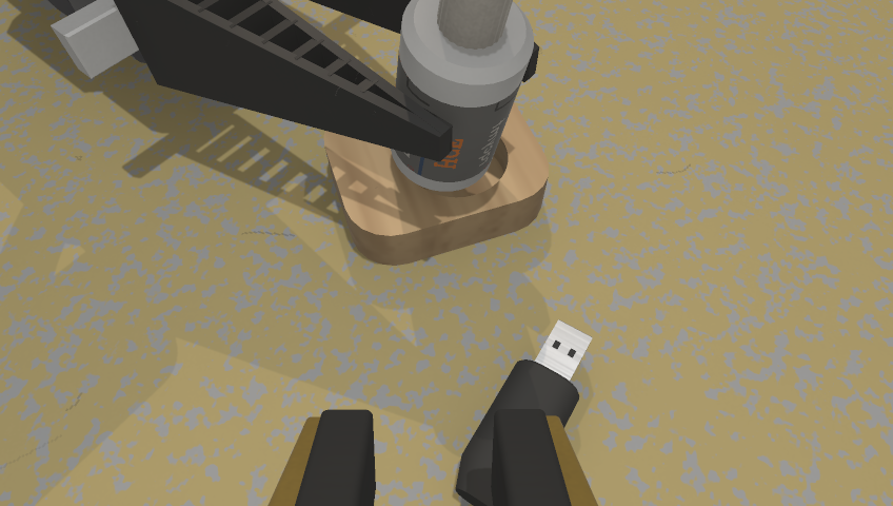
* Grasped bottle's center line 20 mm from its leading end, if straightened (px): (440, 87)
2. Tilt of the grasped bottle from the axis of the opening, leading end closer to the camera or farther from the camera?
Farther
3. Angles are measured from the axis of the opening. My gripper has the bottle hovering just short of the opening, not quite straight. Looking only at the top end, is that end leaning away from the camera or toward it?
Toward the camera.
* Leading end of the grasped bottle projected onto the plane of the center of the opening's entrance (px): (440, 160)
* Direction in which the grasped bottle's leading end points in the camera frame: [-0.14, 0.40, 0.90]
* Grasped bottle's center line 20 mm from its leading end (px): (453, 98)
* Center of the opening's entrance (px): (456, 156)
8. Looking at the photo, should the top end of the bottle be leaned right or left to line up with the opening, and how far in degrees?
Left, 8°
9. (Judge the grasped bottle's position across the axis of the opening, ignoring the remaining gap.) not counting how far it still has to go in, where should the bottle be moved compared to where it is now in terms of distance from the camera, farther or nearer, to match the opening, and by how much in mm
farther, 1.4 mm
